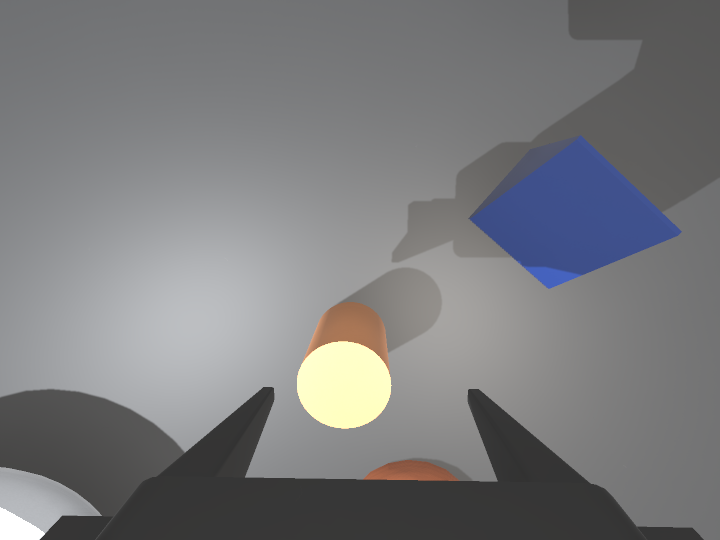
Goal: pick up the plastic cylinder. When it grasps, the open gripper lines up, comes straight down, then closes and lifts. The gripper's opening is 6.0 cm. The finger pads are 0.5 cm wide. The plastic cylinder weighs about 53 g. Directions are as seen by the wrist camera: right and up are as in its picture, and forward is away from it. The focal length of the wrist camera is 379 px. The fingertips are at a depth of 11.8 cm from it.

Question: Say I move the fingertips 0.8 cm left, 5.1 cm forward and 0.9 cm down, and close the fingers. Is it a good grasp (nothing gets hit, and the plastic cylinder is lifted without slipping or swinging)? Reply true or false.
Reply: true

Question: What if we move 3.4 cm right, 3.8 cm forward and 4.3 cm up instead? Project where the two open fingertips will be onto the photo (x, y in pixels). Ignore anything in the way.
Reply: (377, 259) and (524, 259)

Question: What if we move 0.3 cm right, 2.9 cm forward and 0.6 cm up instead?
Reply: (298, 354) and (454, 355)

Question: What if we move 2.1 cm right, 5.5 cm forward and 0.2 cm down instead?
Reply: (347, 358) and (479, 359)
